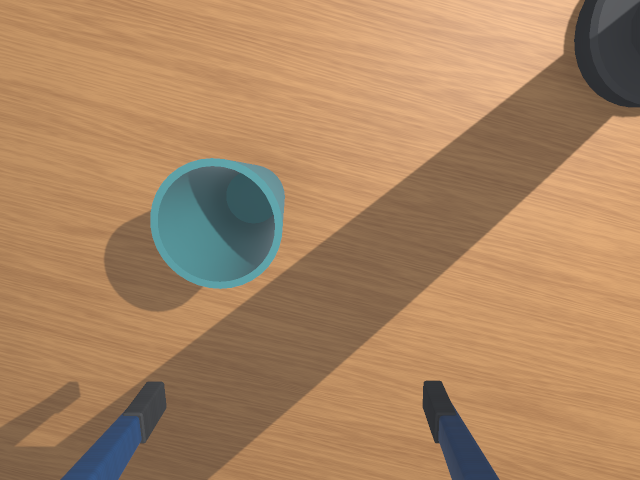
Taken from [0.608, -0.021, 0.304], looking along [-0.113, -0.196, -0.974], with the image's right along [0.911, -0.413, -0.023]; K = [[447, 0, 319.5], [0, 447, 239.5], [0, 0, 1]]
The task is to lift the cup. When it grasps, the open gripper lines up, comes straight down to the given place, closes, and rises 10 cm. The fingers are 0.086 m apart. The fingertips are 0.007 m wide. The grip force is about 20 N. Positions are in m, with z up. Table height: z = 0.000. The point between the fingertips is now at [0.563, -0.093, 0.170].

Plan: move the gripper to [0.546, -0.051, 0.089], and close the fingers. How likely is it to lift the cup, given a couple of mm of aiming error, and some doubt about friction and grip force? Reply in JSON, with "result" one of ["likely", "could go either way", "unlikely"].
{"result": "likely"}

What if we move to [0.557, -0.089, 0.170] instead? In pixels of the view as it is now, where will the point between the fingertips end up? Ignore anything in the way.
[272, 391]

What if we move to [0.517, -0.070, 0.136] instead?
[175, 341]

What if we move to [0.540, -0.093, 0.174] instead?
[230, 425]
